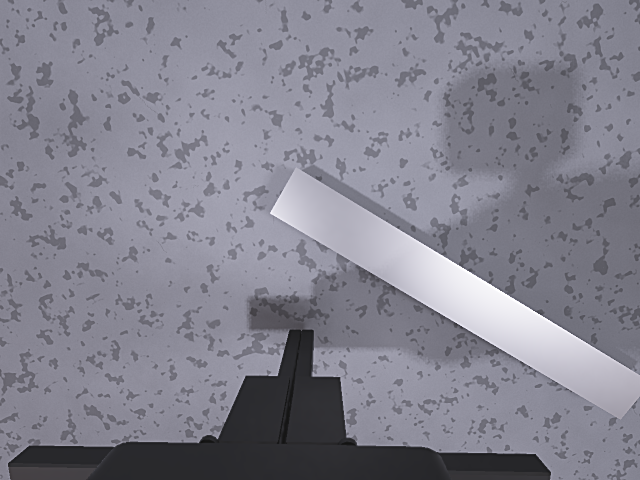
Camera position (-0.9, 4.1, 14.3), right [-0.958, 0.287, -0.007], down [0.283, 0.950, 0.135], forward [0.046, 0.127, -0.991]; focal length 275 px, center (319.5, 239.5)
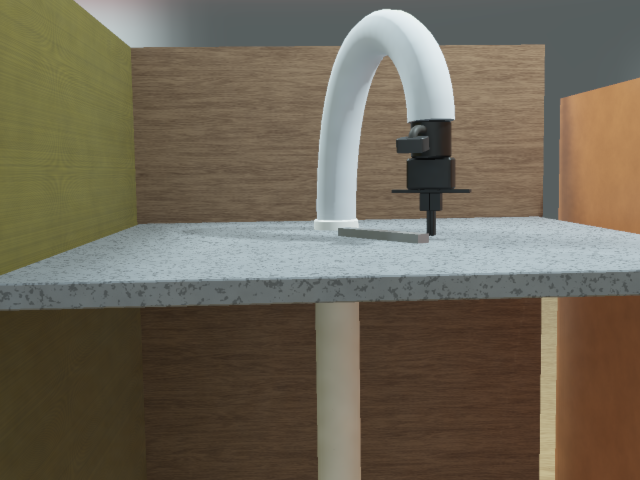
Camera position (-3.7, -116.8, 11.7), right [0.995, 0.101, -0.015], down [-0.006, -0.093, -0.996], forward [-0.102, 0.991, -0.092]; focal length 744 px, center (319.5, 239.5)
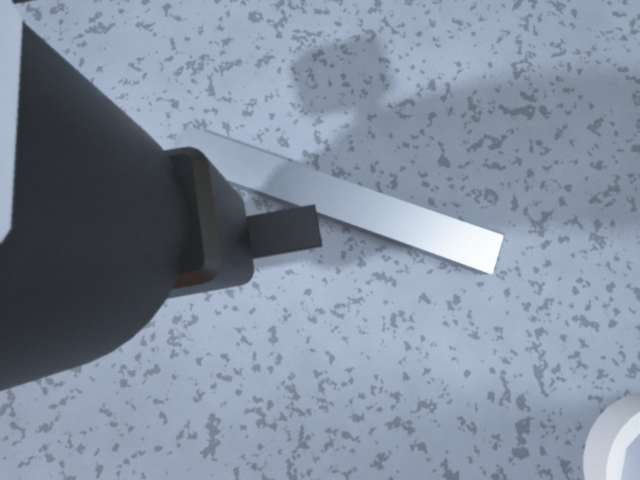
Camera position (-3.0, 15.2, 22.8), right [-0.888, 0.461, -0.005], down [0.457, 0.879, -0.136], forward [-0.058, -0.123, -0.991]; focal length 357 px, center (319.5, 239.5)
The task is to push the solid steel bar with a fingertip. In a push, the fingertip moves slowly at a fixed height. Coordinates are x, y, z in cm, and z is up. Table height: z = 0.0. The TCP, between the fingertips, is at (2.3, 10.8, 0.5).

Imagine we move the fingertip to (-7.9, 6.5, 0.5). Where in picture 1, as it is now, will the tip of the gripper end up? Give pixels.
(471, 208)

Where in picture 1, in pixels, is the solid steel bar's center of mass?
(460, 295)

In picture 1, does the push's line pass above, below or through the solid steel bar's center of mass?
Above it

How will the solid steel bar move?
It slides, and turns clockwise by about 30° (seen from above).

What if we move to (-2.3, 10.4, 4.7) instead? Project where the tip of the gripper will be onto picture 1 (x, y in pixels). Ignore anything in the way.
(405, 354)

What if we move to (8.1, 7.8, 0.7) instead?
(176, 320)
